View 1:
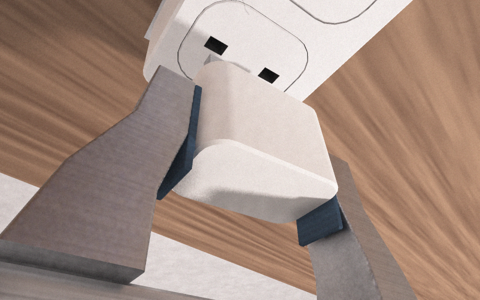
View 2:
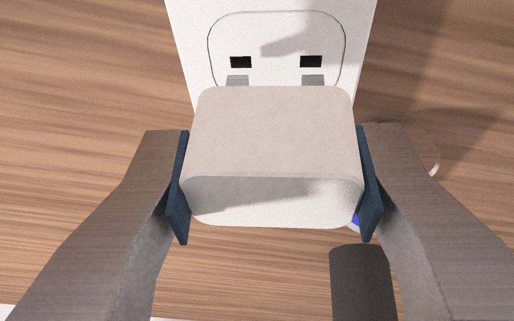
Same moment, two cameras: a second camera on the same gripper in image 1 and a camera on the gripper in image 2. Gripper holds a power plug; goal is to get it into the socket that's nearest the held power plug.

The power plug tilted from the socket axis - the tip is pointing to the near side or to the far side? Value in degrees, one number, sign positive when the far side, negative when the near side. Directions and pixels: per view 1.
0
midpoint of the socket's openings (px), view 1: [243, 61]
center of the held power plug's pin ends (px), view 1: [244, 77]
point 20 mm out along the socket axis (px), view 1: [247, 101]
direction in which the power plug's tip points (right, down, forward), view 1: [-0.05, -0.77, 0.63]
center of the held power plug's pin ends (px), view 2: [274, 79]
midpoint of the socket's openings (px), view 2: [275, 61]
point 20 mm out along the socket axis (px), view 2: [273, 105]
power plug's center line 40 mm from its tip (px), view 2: [270, 192]
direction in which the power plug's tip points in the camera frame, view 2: [0.06, -0.80, 0.60]
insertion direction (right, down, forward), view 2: [0.06, -0.79, 0.61]
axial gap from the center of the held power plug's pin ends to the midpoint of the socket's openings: 8.5 mm
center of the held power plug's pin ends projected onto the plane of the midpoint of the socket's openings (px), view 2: [275, 61]
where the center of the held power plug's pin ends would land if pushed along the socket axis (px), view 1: [243, 61]
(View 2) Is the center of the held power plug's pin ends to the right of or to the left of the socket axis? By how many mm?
0.0 mm
